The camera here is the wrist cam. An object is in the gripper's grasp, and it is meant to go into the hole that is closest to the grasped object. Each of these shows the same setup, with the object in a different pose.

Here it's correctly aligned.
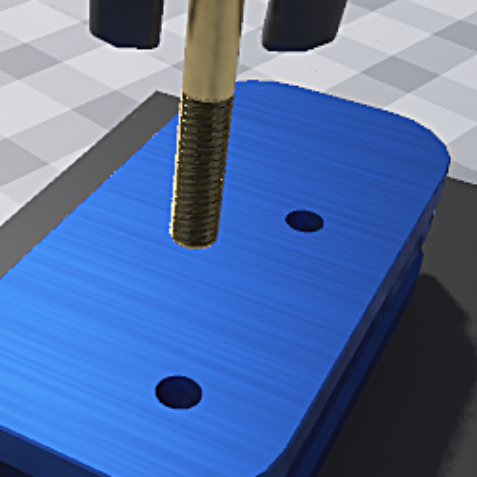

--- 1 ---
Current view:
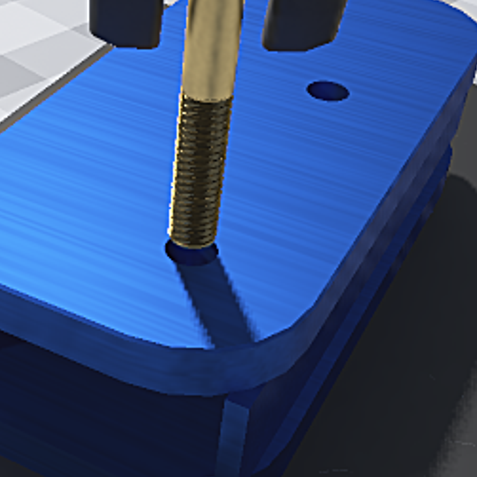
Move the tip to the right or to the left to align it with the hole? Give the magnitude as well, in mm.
right, 0.1 mm
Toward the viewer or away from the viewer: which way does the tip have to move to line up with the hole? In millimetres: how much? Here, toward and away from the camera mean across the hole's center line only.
toward, 0.2 mm
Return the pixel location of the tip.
(192, 235)
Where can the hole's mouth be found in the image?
(191, 249)
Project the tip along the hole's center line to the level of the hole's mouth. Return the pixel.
(191, 248)

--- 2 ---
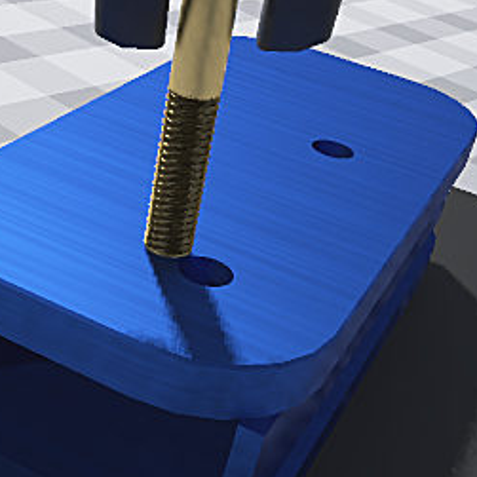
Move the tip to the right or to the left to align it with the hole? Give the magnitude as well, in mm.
right, 5.0 mm
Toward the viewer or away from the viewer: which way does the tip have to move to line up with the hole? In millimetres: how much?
toward, 3.2 mm
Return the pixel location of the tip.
(168, 246)
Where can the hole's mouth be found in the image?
(205, 271)
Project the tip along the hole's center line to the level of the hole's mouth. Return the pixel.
(167, 248)

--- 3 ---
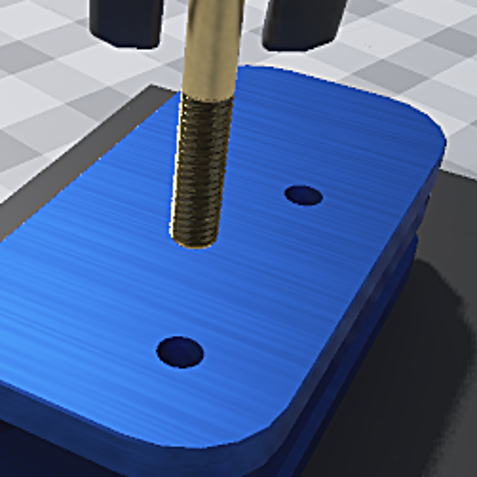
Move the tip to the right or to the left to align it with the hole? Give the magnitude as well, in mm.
0.0 mm
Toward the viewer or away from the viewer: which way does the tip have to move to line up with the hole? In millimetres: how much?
away, 3.4 mm
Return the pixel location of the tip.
(193, 236)
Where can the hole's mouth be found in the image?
(180, 352)
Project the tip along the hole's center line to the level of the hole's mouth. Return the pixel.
(178, 368)

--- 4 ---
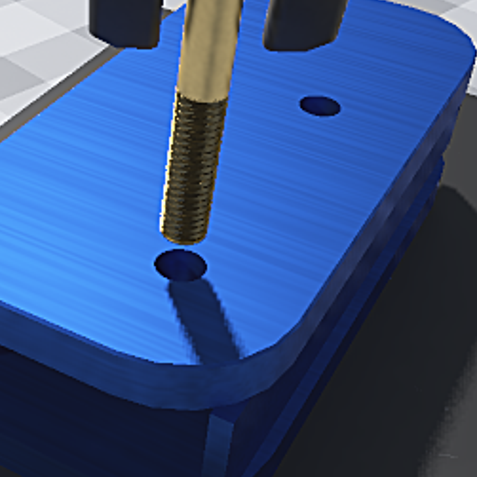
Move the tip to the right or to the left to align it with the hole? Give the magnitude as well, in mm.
right, 0.1 mm
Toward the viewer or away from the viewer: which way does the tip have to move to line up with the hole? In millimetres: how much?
toward, 0.2 mm
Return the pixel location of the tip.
(183, 231)
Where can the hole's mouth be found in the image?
(180, 265)
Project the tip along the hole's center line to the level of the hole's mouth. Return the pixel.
(180, 264)

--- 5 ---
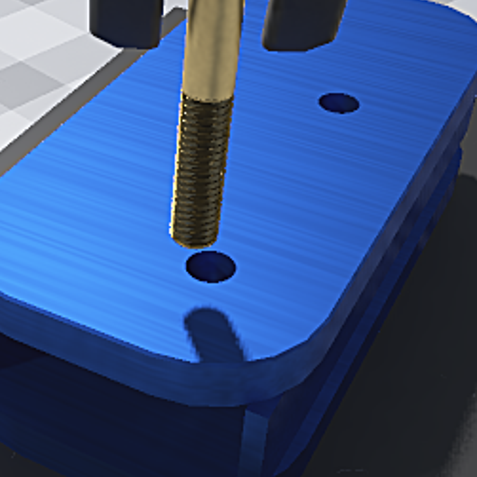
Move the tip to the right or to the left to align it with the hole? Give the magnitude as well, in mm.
right, 2.4 mm
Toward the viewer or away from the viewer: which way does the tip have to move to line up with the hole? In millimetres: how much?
away, 3.9 mm
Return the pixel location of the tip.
(193, 236)
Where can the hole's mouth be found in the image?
(210, 266)
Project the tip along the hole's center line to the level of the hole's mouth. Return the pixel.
(190, 284)
